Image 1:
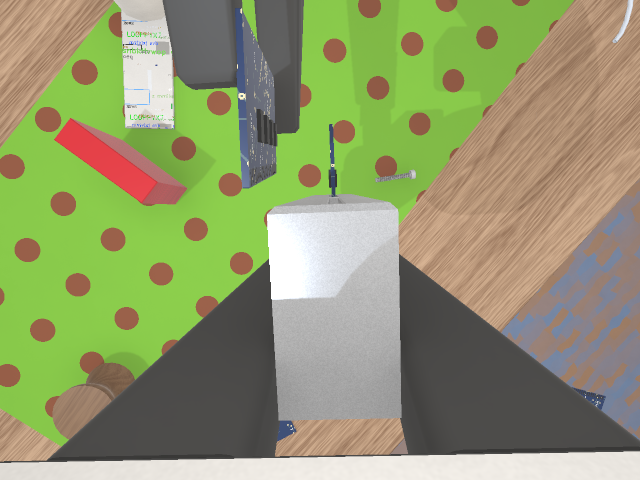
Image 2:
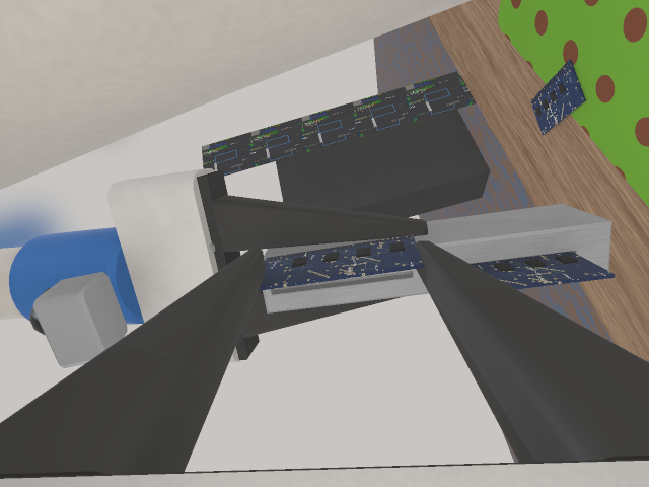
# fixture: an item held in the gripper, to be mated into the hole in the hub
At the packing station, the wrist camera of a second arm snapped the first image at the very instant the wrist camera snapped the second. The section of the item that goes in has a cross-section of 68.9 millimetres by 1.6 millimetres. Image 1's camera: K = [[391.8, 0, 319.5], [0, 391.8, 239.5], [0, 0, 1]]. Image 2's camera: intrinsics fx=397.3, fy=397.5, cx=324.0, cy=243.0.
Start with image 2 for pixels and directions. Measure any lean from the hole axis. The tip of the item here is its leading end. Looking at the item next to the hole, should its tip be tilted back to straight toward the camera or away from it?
Its tip should be tilted back away from the camera.
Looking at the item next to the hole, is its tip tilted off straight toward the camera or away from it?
Its tip is tilted off toward the camera.
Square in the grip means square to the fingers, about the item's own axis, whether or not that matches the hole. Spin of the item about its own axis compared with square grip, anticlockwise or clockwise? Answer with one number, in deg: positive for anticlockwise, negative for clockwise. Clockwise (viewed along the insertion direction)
8.1
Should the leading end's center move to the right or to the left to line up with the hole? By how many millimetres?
1 mm right
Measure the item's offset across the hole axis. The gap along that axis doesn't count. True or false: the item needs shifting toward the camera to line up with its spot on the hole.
False
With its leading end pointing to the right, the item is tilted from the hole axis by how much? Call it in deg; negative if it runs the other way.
4.7
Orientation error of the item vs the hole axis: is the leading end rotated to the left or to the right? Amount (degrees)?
4.7° right
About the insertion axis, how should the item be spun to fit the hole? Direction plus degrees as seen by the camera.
CW 3.0°
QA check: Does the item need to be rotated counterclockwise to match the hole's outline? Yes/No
No
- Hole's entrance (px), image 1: x=334, y=199
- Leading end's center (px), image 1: x=264, y=178
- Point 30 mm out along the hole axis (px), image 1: x=330, y=93
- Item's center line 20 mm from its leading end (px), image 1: x=261, y=107
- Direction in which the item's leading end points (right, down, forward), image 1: [0.01, 0.98, 0.21]
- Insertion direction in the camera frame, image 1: [0.04, 0.99, 0.13]
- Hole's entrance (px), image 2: x=341, y=283
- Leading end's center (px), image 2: x=337, y=248
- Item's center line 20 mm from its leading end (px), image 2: x=334, y=264
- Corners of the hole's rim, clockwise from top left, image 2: x=270, y=289, x=412, y=271, x=413, y=277, x=271, y=295
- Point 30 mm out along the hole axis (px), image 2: x=342, y=310
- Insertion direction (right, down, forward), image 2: [0.02, -0.29, 0.96]
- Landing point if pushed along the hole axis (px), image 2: x=337, y=243
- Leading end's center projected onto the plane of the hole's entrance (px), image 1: x=265, y=202
